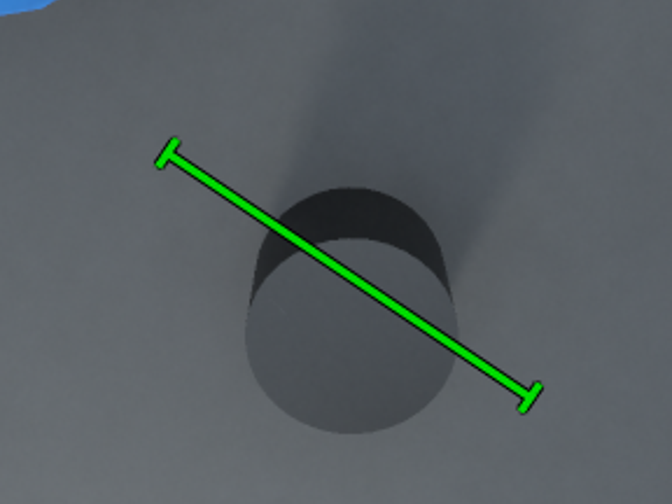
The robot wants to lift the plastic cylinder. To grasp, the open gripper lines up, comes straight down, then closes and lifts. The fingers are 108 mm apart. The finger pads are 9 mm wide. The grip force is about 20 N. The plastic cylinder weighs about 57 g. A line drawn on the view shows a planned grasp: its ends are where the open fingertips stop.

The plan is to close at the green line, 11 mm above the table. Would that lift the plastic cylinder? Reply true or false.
true
